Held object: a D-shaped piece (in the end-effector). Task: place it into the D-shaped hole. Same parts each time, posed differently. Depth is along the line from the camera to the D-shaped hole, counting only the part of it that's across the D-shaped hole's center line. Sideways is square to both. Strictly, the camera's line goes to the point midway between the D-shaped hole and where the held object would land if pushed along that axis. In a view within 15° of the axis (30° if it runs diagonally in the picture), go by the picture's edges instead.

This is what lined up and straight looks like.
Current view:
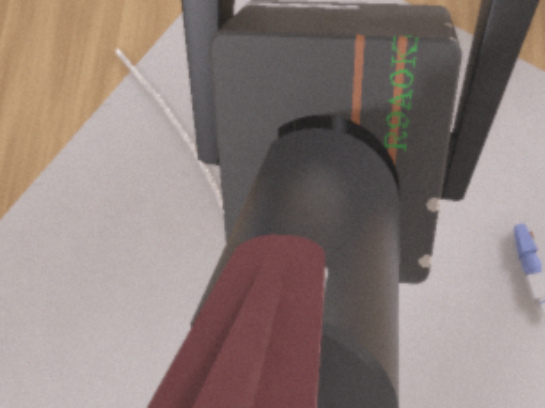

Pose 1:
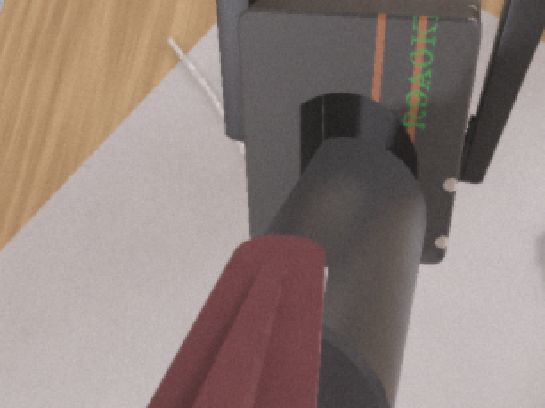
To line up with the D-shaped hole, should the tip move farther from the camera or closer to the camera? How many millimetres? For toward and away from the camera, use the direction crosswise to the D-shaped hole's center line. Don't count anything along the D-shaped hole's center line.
closer, 3.2 mm
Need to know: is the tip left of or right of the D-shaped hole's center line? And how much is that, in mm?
right, 5.2 mm
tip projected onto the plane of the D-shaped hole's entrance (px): (356, 191)

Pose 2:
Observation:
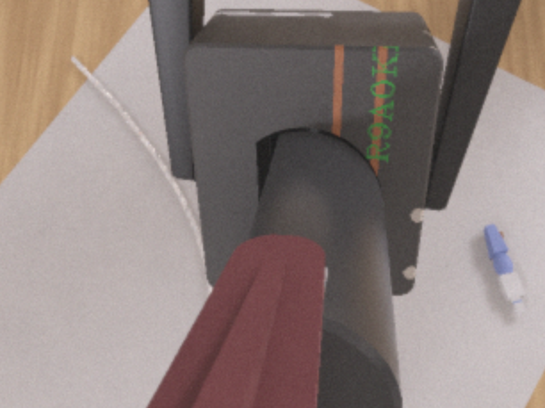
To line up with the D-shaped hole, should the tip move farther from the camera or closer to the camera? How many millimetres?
0.0 mm
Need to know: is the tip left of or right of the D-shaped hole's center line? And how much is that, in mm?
right, 0.1 mm
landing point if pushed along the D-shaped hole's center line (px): (304, 209)

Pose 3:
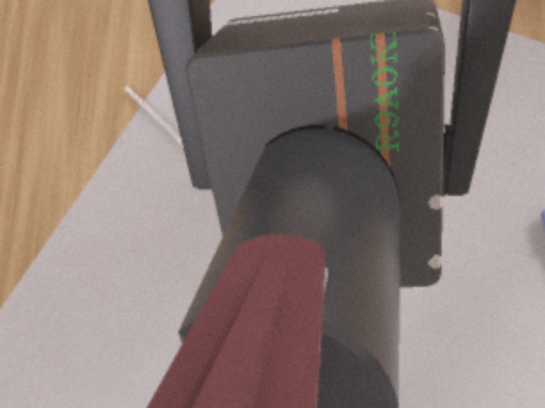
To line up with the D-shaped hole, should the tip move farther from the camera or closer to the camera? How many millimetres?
0.0 mm
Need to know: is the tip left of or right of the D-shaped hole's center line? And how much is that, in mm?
right, 0.1 mm
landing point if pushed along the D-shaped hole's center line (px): (320, 207)

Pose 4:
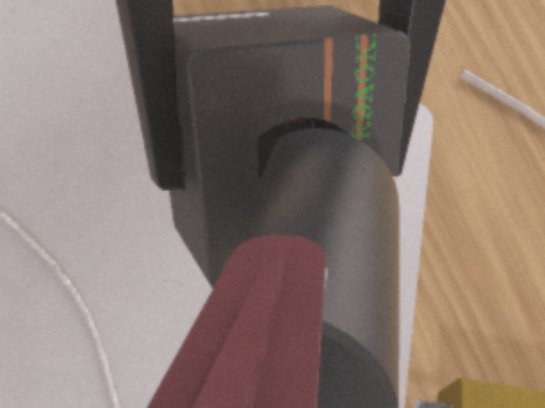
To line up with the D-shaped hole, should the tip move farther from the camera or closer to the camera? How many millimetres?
farther, 2.3 mm
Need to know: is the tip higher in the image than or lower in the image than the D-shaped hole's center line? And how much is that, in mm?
higher, 0.9 mm
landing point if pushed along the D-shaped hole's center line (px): (296, 187)
